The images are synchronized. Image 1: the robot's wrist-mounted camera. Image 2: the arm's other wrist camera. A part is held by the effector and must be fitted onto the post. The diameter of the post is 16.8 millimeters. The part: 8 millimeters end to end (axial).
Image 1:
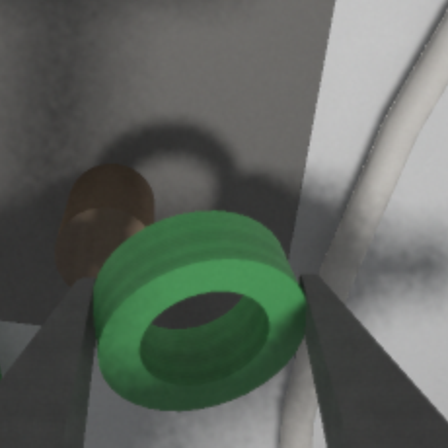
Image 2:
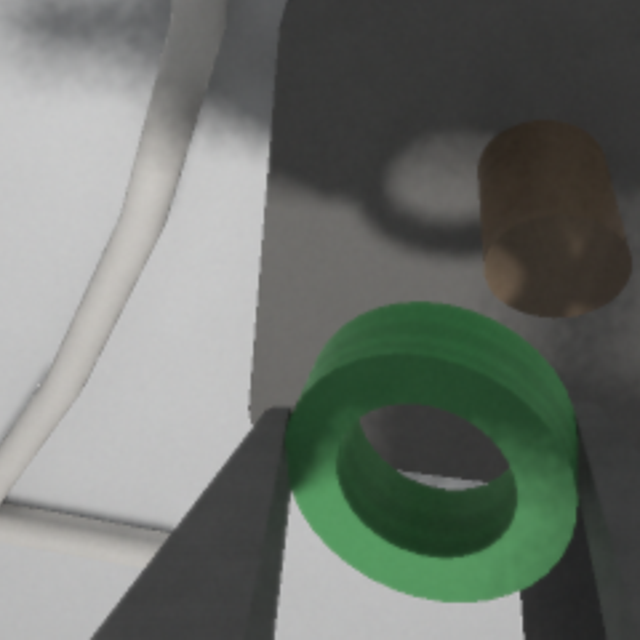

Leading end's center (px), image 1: (191, 285)
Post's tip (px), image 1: (104, 254)
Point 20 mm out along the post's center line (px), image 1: (92, 340)
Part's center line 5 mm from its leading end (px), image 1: (199, 317)
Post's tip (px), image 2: (557, 268)
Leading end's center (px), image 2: (438, 419)
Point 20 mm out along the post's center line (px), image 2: (584, 433)
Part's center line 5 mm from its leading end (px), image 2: (430, 456)
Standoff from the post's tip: 16 mm
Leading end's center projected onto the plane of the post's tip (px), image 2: (438, 295)
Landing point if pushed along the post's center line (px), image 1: (185, 225)
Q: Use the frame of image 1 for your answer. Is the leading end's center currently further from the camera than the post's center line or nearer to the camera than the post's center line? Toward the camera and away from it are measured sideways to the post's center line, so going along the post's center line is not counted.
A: Nearer
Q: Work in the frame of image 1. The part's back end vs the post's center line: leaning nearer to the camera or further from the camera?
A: Further
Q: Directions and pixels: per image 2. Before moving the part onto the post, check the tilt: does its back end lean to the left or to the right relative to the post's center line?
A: Left
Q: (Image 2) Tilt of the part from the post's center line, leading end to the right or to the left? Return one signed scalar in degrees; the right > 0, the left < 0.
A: 8
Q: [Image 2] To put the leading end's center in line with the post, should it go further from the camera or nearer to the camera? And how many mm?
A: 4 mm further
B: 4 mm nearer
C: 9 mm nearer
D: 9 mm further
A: B
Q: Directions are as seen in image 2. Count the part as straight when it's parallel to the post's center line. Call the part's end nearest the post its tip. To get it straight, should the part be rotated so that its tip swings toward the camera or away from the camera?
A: Toward the camera
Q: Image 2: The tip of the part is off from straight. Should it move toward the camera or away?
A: toward
